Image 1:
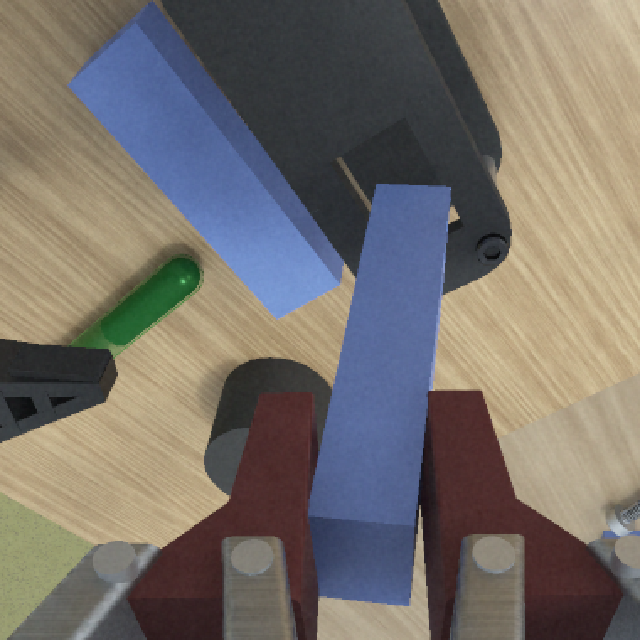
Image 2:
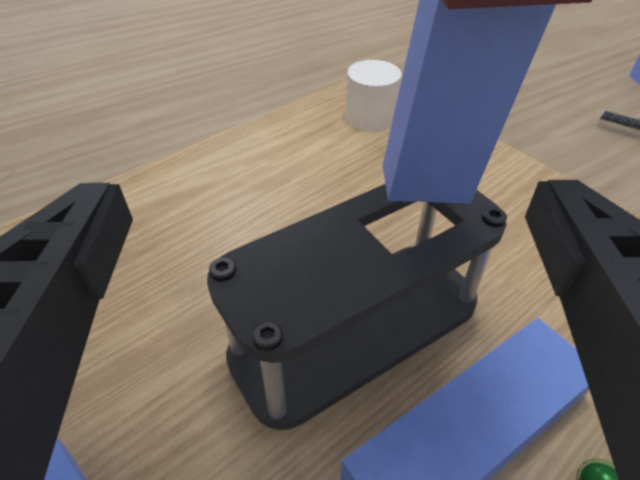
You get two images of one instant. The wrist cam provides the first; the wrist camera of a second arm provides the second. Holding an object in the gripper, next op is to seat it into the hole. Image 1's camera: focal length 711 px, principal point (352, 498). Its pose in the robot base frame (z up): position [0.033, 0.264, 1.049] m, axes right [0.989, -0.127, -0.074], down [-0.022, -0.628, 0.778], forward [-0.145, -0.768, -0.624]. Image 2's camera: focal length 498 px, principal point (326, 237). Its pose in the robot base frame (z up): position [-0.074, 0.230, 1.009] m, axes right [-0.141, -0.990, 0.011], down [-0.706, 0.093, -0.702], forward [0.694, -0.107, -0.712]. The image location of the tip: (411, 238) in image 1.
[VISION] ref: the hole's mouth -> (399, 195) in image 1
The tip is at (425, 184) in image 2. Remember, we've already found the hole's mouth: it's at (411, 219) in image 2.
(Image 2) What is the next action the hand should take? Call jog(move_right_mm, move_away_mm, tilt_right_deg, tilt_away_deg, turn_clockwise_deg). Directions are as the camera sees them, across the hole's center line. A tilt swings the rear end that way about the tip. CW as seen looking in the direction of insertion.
jog(-2.0, -3.6, -5, 3, -31)
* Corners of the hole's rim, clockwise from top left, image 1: (329, 162), (404, 116), (464, 226), (394, 262)
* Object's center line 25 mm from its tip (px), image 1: (398, 325)
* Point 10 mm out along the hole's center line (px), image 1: (397, 222)
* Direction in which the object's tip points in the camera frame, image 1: [0.14, -0.82, 0.56]
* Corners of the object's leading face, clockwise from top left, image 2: (382, 166), (459, 168), (470, 203), (388, 200)
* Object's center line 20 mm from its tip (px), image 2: (444, 122)
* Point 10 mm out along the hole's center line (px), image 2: (416, 192)
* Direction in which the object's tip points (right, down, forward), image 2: [-0.08, 0.65, 0.75]
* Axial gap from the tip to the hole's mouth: 10 mm
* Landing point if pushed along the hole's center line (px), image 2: (419, 212)
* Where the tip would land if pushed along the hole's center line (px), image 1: (412, 209)
